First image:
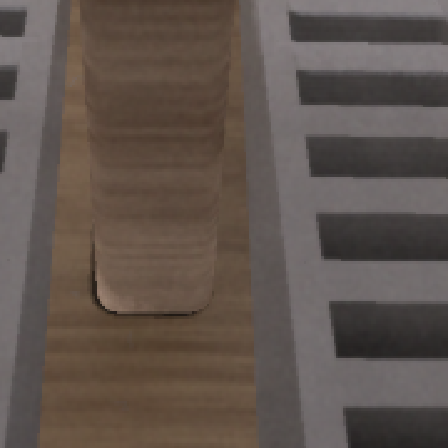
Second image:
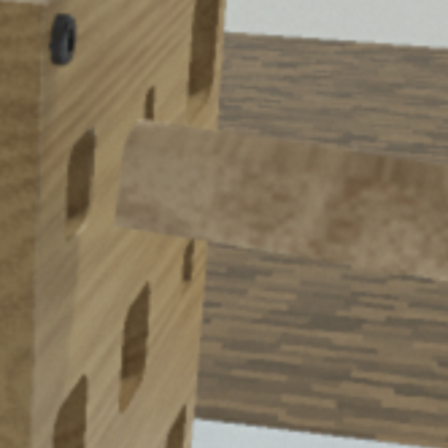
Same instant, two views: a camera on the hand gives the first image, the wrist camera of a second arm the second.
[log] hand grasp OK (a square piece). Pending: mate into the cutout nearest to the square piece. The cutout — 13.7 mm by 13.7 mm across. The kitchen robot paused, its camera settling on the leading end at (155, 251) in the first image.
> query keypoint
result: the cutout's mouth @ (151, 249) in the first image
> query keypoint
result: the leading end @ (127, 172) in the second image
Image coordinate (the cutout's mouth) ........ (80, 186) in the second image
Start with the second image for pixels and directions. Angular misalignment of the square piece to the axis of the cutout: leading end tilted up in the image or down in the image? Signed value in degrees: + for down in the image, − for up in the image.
-2.6

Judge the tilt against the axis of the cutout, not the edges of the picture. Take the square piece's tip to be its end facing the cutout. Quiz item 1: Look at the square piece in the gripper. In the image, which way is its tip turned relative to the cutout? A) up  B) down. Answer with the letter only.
A

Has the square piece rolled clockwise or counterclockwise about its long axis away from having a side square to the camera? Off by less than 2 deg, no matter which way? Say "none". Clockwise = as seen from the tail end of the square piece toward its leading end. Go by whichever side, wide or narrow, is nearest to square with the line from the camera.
Counterclockwise

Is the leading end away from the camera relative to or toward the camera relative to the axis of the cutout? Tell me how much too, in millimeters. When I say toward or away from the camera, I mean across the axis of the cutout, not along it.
Toward, 1 mm

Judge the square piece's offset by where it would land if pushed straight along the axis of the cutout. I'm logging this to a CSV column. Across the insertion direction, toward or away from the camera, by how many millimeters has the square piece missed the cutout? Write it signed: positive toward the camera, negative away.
1

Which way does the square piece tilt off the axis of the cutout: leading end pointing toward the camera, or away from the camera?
Toward

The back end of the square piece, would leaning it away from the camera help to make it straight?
No

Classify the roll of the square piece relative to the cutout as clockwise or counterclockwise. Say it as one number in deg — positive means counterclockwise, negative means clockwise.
0.0
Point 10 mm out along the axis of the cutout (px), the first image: (156, 212)
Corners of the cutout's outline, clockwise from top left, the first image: (97, 190), (206, 193), (210, 315), (90, 312)
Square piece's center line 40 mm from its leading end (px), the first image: (156, 30)
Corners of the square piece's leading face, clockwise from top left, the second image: (141, 114), (131, 201), (113, 231), (123, 140)
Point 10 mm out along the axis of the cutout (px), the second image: (150, 194)
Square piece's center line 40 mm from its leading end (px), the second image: (422, 219)
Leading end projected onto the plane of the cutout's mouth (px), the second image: (81, 167)
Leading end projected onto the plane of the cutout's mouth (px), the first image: (151, 275)

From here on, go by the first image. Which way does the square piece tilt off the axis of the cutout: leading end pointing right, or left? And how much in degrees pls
Right, 3.5 deg

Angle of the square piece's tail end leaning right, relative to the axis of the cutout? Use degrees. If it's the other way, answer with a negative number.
-3.5
